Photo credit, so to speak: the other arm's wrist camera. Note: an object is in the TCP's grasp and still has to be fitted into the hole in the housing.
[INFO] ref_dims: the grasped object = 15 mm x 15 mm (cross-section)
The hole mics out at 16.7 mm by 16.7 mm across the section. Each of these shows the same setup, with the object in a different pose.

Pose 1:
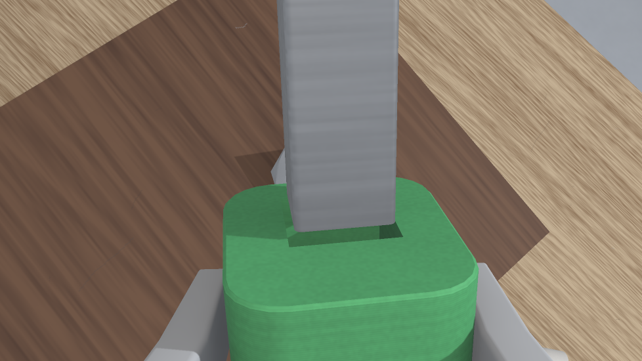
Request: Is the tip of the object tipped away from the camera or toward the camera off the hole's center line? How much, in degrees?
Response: 0°
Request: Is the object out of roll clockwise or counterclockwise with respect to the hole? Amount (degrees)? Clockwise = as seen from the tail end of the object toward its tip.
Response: 0°
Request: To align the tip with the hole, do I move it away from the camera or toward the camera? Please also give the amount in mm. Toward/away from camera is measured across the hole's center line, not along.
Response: toward, 1 mm
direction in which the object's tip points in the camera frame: [0.02, 0.91, 0.41]
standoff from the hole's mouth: 1 mm

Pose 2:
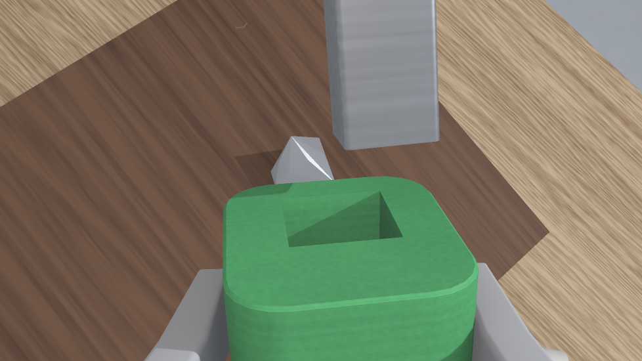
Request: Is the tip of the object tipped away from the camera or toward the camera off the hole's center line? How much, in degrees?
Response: toward, 7°
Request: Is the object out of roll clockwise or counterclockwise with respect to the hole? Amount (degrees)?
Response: 0°
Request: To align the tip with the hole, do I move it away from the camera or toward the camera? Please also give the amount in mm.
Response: toward, 10 mm
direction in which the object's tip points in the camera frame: [0.07, 0.96, 0.28]
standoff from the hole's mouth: 10 mm

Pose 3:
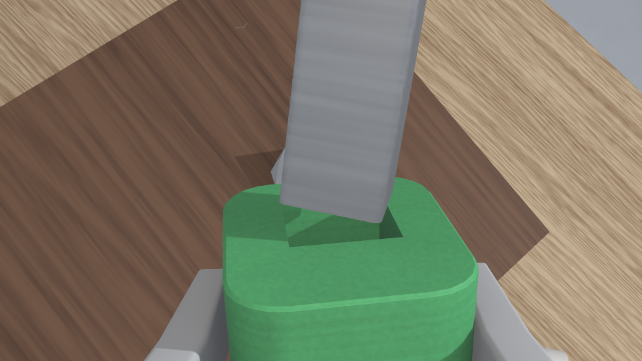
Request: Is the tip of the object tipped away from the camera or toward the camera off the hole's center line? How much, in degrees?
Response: toward, 2°
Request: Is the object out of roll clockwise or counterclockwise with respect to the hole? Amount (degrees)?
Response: clockwise, 20°
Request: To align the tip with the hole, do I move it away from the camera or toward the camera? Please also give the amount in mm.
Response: away, 2 mm
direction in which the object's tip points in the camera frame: [-0.13, 0.92, 0.37]
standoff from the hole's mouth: 4 mm

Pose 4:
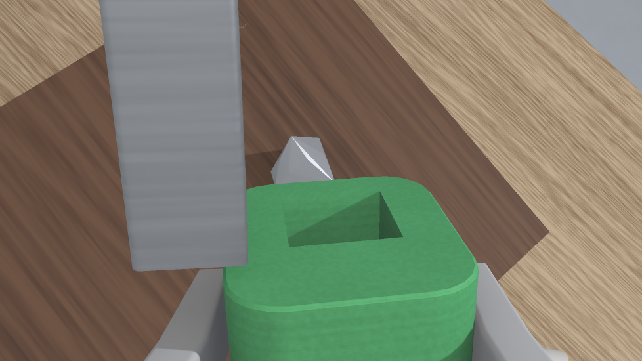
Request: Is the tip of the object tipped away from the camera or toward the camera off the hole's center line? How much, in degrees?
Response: 0°
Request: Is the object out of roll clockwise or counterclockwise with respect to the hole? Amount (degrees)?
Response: clockwise, 1°
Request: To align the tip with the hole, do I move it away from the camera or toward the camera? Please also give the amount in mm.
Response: away, 8 mm
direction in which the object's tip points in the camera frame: [-0.01, 0.91, 0.41]
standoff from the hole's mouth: 2 mm

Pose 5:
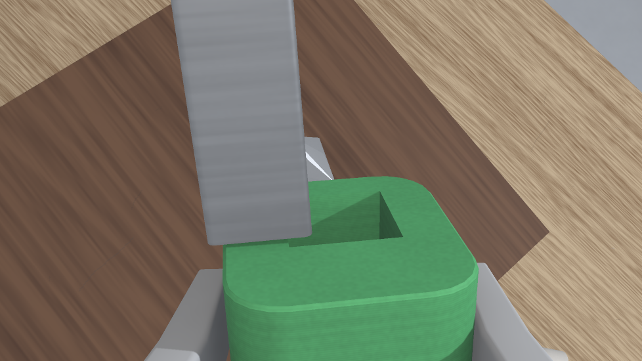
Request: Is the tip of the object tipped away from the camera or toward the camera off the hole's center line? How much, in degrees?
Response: 0°
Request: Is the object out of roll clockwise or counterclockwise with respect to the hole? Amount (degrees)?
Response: clockwise, 3°
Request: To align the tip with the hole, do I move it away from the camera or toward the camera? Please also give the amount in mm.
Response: away, 1 mm
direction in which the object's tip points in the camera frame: [0.06, 0.91, 0.41]
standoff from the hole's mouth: 1 mm

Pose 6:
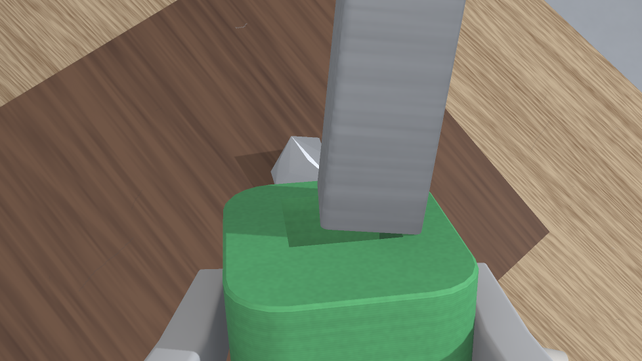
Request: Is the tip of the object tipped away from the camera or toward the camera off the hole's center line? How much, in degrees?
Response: away, 4°
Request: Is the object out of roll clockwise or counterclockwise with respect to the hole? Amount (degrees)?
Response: clockwise, 5°
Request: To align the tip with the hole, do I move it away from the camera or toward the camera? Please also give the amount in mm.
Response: 0 mm
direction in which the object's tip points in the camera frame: [-0.10, 0.87, 0.47]
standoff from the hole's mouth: 2 mm

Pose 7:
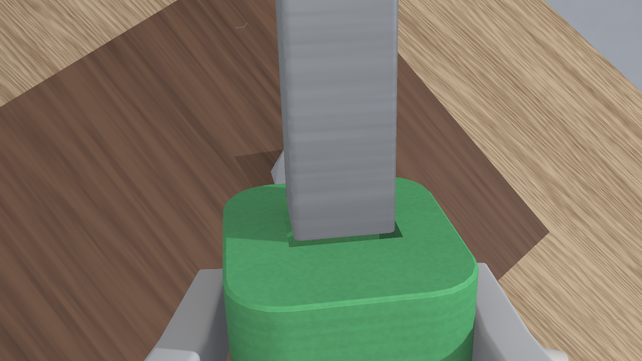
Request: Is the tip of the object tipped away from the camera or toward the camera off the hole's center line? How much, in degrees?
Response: 0°
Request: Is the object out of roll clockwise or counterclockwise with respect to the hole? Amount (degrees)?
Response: 0°
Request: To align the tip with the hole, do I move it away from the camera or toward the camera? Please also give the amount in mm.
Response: 0 mm
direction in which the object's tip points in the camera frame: [0.02, 0.91, 0.41]
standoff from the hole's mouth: 0 mm
